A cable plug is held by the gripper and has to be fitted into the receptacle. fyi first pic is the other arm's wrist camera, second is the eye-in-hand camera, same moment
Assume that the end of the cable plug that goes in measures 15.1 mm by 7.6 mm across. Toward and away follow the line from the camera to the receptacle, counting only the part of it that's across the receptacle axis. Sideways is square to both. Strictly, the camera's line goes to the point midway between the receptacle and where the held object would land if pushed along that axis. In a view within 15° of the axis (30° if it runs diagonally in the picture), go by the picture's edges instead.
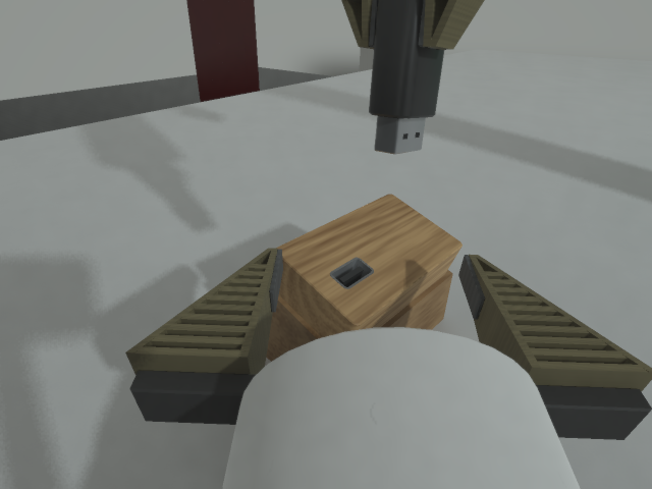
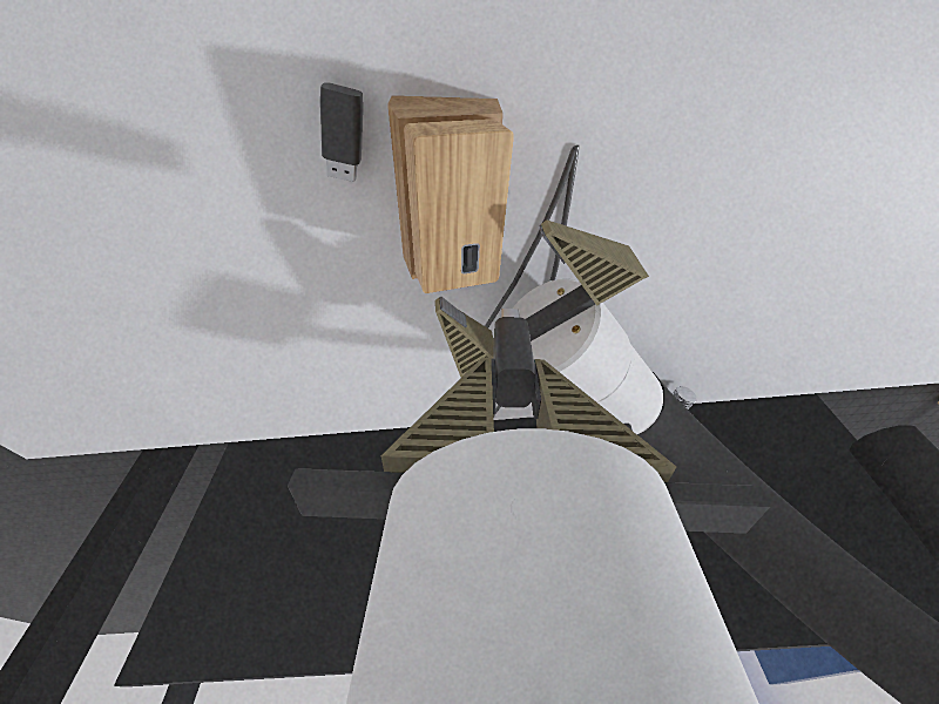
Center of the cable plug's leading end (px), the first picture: (398, 150)
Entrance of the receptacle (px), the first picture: (352, 272)
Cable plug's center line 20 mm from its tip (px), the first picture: (406, 77)
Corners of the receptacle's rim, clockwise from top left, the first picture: (330, 274), (357, 258), (372, 270), (346, 288)
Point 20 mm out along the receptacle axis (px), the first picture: (367, 233)
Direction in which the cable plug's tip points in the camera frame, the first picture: [-0.05, 0.93, 0.38]
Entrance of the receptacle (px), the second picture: (470, 259)
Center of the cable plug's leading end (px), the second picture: (508, 323)
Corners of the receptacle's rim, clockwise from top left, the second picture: (463, 246), (478, 244), (476, 270), (462, 272)
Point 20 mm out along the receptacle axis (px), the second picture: (483, 279)
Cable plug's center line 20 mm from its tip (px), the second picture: (511, 351)
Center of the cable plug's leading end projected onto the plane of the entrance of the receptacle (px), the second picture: (470, 260)
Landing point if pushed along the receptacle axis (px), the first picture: (350, 273)
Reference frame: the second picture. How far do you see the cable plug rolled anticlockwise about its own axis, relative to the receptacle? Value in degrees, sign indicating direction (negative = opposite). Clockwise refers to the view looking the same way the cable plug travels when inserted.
0
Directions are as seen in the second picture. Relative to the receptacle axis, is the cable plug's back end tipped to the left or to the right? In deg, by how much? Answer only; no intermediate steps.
14 degrees left
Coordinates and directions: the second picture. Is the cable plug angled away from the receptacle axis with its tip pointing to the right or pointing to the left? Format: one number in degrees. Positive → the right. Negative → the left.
+14
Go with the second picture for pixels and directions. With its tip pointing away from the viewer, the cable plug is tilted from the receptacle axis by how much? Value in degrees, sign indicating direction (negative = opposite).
+17
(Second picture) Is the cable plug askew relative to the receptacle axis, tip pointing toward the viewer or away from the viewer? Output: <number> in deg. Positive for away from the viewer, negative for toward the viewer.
+17
